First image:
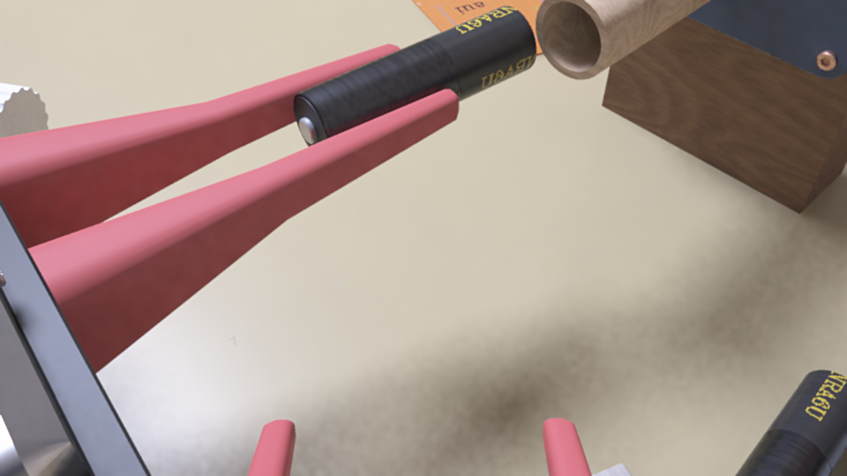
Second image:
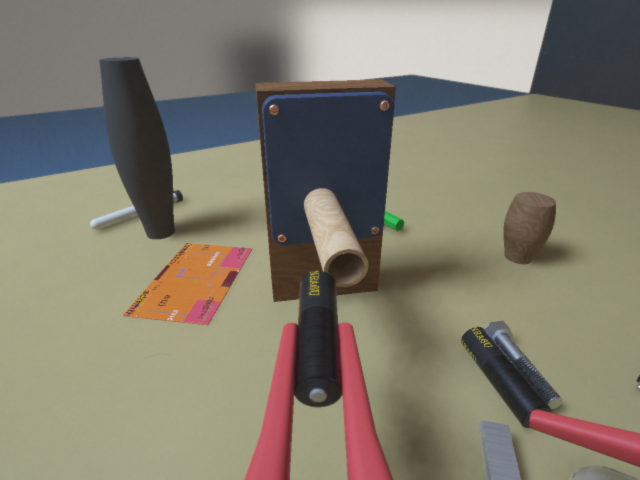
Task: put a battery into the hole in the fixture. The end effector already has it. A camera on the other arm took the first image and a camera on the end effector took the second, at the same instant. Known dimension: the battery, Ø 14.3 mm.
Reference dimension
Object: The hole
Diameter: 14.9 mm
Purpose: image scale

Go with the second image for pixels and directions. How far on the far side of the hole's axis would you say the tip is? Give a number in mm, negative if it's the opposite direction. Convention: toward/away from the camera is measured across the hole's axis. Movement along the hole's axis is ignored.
1.3

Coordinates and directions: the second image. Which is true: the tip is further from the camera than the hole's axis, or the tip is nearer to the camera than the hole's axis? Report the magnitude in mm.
Further, 1.3 mm

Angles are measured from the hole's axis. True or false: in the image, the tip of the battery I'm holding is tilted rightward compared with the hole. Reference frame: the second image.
True

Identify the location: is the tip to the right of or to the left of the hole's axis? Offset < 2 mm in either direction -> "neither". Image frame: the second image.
Left

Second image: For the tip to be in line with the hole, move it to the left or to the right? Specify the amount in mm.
Right, 12.8 mm
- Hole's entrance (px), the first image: x=570, y=37
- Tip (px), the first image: x=515, y=38
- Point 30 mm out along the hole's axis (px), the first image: x=469, y=98
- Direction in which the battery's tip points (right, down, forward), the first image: [0.81, -0.44, 0.39]
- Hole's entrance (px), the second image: x=346, y=268
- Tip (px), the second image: x=317, y=284
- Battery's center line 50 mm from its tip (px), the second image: x=318, y=393
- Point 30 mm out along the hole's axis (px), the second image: x=365, y=318
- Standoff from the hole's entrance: 2.4 mm
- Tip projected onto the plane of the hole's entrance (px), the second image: x=316, y=281
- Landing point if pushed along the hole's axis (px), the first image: x=523, y=33

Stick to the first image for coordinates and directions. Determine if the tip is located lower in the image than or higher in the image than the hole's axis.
Higher

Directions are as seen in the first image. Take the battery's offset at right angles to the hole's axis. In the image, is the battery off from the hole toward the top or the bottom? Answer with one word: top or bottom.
top
